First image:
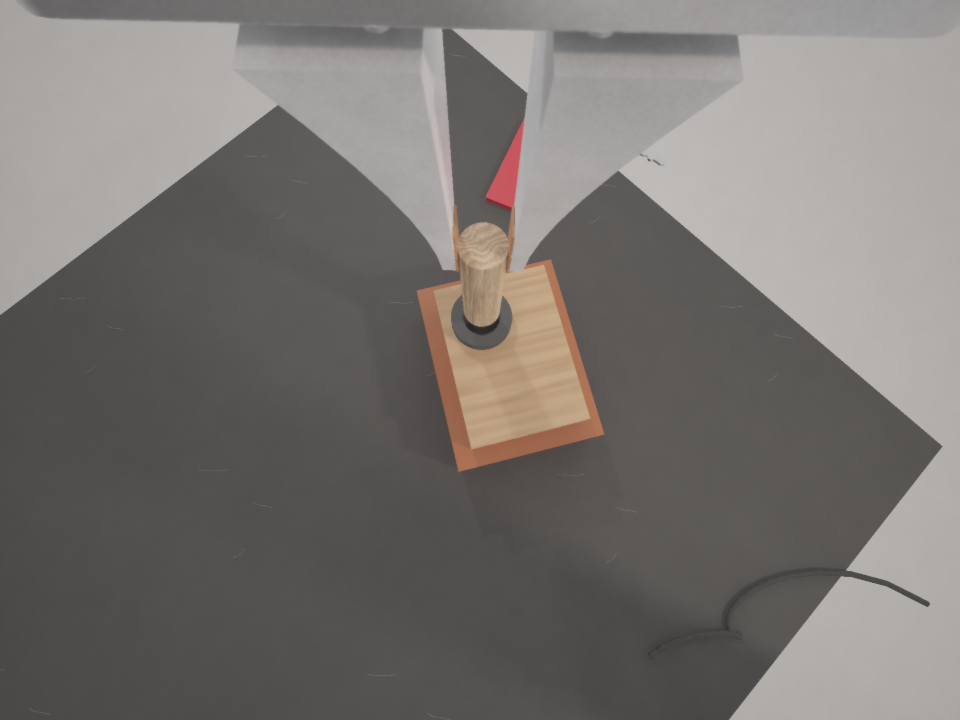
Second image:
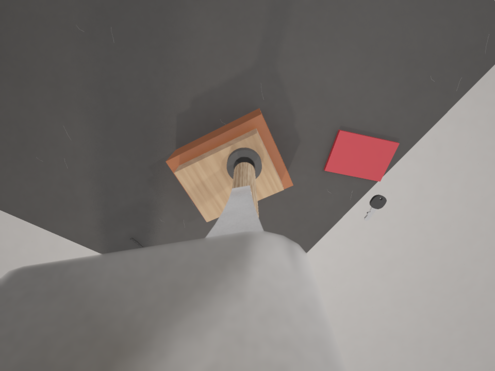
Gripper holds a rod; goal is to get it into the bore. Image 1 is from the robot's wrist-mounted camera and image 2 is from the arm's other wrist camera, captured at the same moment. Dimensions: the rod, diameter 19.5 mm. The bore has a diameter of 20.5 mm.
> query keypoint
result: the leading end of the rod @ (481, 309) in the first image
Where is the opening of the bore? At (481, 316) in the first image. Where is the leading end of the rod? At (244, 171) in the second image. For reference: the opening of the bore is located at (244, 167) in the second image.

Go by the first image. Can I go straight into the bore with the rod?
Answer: Yes. It's lined up and straight, so push it straight in.
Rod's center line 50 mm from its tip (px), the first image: (482, 272)
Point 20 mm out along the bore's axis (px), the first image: (481, 305)
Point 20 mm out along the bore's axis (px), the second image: (244, 175)
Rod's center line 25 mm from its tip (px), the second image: (244, 183)
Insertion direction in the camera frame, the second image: [-0.01, -0.43, 0.90]
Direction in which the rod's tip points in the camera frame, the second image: [-0.01, -0.43, 0.90]
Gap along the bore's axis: 12.4 mm
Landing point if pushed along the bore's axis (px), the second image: (244, 167)
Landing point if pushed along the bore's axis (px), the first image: (481, 316)

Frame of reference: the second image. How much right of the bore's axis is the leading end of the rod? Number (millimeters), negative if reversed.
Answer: 0.3

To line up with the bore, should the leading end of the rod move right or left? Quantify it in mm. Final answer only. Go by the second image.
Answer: Left, 0.3 mm

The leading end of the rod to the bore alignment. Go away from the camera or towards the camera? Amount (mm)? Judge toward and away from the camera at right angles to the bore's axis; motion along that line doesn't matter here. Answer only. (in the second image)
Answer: 0.0 mm
